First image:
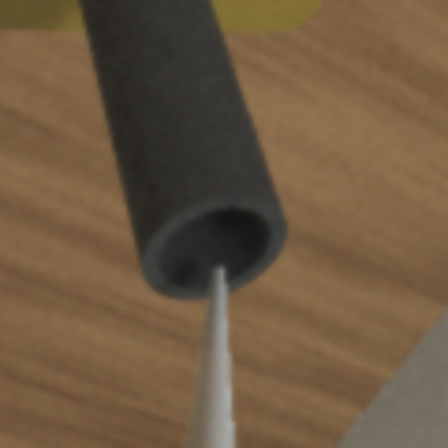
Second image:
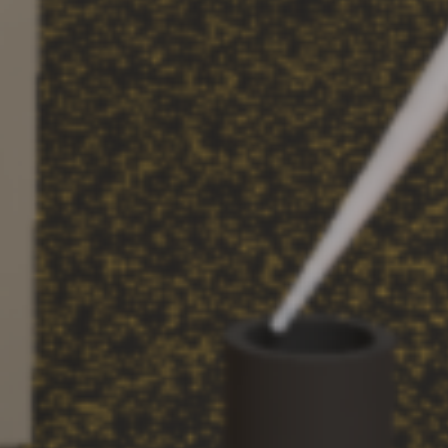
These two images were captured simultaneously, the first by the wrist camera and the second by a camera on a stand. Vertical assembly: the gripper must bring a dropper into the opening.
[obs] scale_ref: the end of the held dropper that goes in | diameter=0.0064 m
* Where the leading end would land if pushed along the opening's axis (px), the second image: (276, 333)
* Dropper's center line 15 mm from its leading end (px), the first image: (214, 349)
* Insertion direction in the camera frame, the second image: [0.00, 0.96, 0.27]

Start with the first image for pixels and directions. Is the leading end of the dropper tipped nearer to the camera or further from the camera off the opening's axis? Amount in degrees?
31° further
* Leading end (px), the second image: (276, 328)
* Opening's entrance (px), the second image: (309, 336)
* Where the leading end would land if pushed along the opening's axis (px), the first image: (217, 268)
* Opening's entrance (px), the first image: (215, 249)

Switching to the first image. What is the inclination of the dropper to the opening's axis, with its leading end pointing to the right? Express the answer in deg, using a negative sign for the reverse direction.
9

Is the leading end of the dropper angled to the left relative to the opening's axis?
No
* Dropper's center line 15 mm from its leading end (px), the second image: (366, 195)

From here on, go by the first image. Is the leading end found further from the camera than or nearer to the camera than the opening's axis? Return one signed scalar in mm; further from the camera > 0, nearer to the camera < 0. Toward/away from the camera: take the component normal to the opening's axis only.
3

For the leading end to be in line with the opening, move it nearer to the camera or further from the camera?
Nearer
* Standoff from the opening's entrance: 0 mm
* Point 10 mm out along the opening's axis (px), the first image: (240, 335)
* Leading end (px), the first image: (218, 272)
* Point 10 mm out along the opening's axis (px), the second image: (312, 232)
